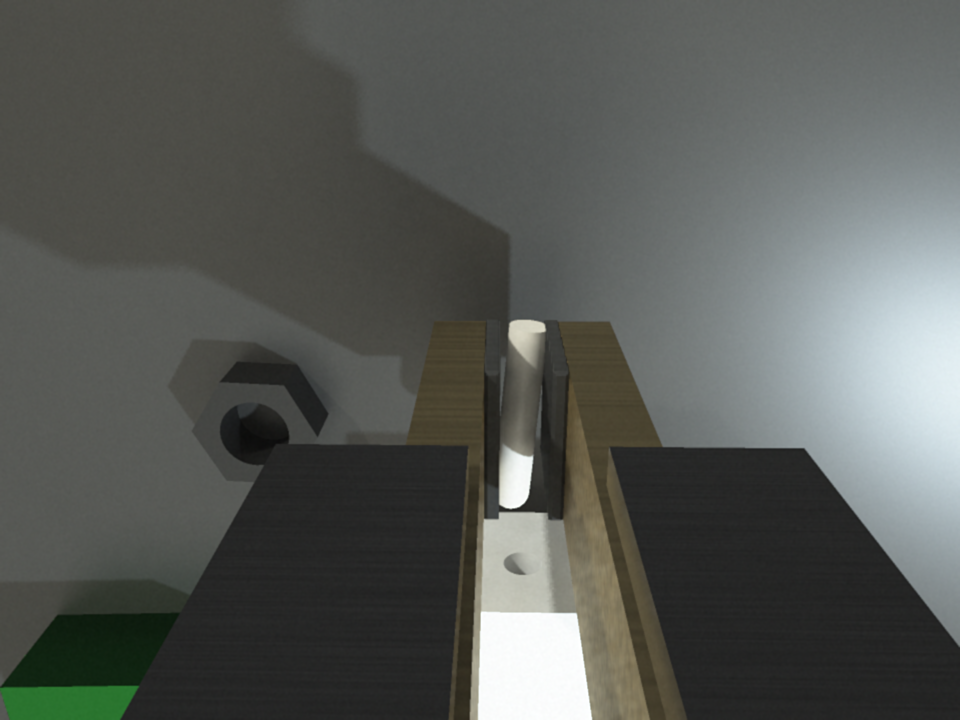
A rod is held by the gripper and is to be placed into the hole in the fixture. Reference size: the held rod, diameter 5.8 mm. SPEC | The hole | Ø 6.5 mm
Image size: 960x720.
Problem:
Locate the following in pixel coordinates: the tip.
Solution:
[509, 505]
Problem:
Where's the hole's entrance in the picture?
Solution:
[522, 563]
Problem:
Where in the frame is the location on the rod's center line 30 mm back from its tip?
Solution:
[528, 331]
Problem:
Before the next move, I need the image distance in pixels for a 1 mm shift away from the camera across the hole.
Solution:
3.5
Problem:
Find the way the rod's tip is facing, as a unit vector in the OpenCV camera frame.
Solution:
[-0.08, 0.93, 0.36]
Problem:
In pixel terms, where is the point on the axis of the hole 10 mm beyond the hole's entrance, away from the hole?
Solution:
[523, 512]
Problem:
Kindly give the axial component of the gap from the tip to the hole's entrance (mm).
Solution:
12.0 mm
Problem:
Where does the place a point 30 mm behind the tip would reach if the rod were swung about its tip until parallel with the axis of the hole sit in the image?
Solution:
[511, 330]
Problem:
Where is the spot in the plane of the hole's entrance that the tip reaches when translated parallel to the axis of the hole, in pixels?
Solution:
[508, 567]
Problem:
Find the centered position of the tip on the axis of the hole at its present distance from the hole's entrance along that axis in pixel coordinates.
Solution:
[524, 501]
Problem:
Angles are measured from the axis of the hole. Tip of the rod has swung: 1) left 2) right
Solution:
1
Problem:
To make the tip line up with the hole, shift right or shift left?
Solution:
right
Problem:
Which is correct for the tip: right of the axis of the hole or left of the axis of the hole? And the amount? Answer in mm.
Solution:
left, 2.4 mm
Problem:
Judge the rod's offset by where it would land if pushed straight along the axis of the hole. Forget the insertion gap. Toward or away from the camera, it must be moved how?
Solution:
Away from the camera
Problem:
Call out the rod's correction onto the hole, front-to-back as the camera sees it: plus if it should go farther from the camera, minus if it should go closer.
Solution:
+1.3 mm
